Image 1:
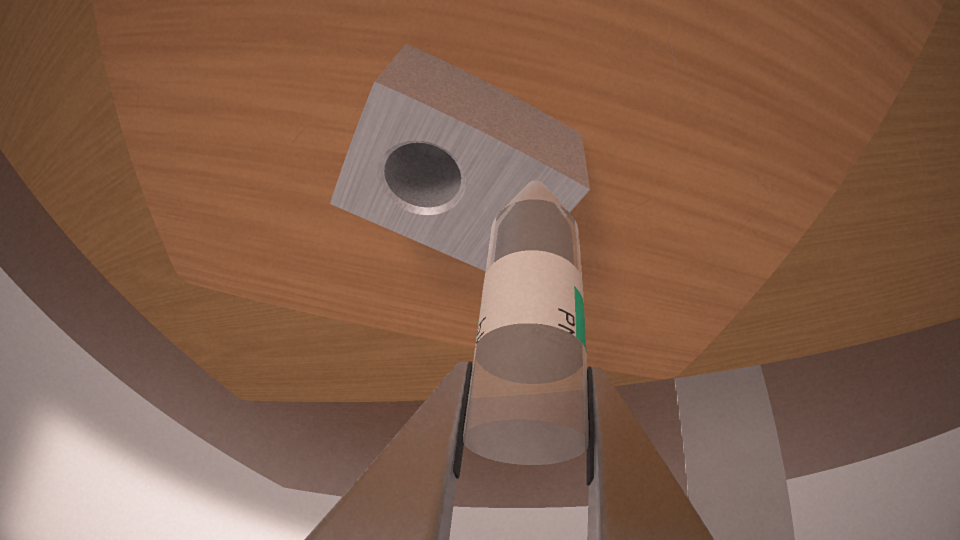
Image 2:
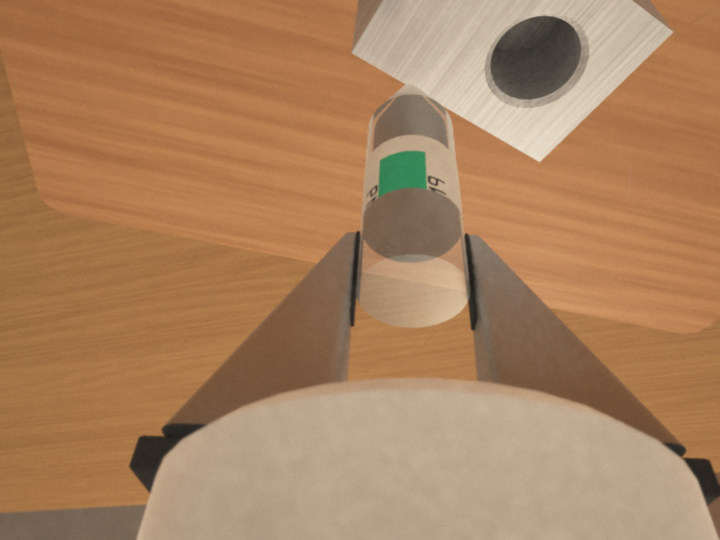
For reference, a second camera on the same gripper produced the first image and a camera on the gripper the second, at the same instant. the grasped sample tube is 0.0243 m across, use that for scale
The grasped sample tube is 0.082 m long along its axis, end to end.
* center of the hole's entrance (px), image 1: [421, 179]
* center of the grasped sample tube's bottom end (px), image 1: [535, 188]
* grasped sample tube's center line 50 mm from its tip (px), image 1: [532, 314]
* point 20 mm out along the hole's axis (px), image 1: [408, 215]
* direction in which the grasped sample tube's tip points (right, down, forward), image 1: [0.11, -0.73, 0.67]
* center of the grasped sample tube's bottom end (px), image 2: [409, 93]
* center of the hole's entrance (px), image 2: [536, 63]
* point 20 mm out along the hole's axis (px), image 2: [547, 96]
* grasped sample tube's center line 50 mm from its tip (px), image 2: [411, 196]
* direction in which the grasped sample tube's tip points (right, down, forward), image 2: [0.05, -0.74, 0.67]
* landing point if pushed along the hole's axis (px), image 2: [409, 75]
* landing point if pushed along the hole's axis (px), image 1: [536, 169]

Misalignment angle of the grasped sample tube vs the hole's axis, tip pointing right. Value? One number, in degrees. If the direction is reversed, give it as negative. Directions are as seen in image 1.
0

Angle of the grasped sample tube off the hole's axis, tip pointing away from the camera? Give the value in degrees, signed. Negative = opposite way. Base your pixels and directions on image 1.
0

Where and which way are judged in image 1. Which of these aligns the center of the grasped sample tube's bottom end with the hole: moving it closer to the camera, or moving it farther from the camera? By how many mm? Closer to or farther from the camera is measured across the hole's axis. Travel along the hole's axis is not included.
farther, 13.7 mm
